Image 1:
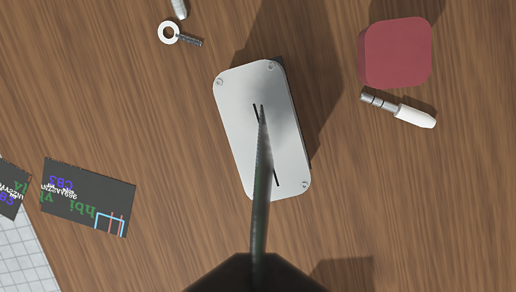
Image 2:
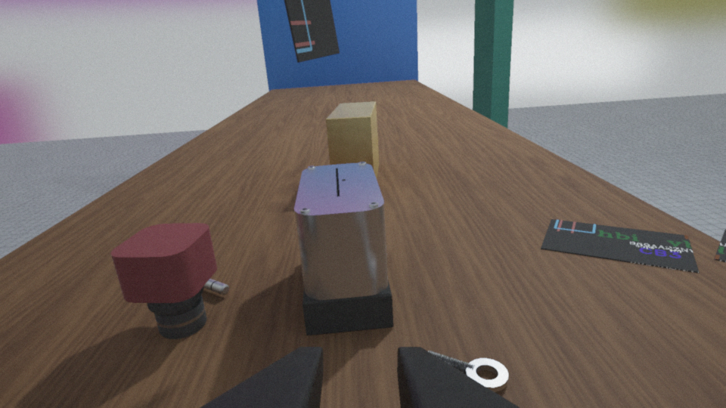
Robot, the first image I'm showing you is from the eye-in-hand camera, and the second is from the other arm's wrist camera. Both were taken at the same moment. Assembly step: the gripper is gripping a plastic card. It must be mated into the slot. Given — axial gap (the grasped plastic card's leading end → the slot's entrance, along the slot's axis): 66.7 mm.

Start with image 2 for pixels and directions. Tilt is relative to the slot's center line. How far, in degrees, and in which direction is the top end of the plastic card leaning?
6° to the left
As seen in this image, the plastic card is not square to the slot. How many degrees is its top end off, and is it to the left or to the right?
6 degrees, to the left
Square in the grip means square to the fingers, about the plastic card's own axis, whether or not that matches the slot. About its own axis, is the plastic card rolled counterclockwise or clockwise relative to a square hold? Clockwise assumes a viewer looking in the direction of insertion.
Clockwise
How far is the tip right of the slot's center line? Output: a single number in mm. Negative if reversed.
-2.8
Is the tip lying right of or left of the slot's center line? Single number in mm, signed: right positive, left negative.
-2.8
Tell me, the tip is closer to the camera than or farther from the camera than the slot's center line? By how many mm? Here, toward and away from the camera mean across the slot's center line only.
6.3 mm closer
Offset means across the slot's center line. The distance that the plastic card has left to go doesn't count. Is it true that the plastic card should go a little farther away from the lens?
Yes
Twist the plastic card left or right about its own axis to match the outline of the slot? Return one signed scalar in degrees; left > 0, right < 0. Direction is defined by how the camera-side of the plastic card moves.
-21
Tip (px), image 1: x=256, y=169
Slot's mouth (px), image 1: x=266, y=146
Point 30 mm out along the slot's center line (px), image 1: x=262, y=159
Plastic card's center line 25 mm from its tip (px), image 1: x=256, y=190
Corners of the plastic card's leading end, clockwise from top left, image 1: x=260, y=107, x=262, y=108, x=252, y=225, x=250, y=225
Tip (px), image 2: x=320, y=57
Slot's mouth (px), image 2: x=337, y=180
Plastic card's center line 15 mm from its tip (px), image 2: x=314, y=25
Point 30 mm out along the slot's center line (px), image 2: x=332, y=128
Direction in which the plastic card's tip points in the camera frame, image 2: [0.17, 0.92, 0.34]
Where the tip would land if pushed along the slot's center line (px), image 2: x=332, y=184
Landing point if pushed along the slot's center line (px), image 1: x=267, y=135
